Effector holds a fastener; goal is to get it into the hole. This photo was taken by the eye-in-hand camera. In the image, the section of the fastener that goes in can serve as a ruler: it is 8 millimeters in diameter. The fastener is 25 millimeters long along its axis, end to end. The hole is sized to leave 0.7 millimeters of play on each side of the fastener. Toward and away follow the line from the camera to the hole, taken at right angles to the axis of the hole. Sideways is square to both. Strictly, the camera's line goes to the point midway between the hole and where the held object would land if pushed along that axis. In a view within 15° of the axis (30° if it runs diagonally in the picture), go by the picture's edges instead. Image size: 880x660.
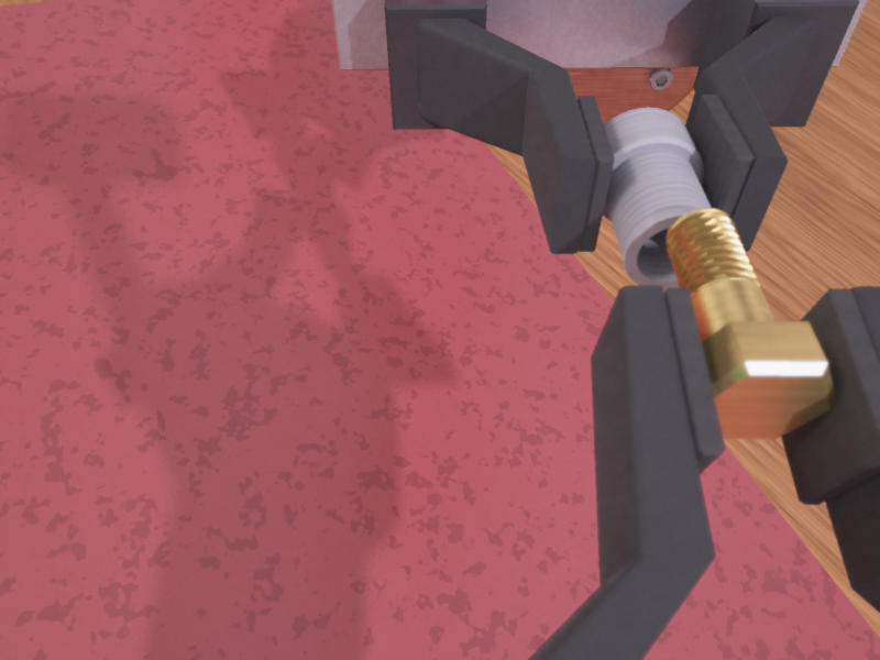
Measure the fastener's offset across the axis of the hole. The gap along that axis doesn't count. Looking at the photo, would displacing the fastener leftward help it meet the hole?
Yes
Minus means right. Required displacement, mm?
3.5 mm
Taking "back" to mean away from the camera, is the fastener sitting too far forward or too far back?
too far forward
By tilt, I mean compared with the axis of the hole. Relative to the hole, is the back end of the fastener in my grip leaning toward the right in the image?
No
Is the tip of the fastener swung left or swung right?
It's swung right.
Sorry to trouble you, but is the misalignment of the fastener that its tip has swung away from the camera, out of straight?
No
